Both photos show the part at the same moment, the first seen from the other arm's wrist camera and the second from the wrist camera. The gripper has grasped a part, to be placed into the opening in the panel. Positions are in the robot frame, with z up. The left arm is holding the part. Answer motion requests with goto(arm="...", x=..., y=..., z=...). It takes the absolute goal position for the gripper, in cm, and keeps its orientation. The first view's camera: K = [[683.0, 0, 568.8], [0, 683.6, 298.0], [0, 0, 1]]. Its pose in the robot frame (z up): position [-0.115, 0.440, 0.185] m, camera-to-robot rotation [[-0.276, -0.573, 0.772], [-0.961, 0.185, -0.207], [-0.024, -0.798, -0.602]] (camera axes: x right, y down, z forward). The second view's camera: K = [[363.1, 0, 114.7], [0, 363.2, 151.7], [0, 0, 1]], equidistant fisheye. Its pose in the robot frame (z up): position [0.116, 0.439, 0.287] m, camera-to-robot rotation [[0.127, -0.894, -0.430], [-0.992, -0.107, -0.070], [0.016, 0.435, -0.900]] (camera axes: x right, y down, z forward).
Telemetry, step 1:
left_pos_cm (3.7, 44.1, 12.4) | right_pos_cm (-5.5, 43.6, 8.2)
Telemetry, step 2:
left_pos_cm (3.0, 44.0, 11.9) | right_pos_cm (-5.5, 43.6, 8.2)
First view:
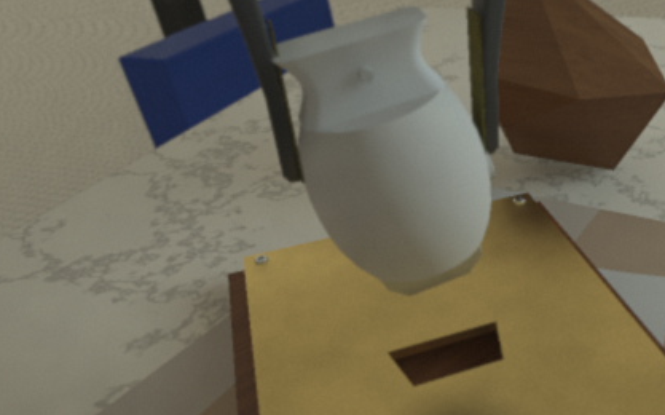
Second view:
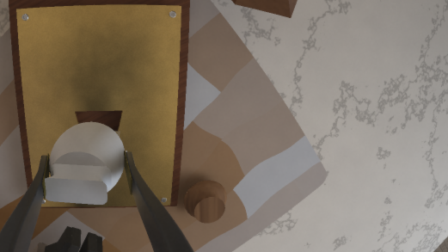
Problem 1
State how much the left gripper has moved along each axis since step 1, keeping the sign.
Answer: (-0.7, -0.1, -0.5)
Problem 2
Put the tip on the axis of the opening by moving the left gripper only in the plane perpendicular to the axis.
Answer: goto(arm="left", x=3.0, y=43.9, z=11.9)
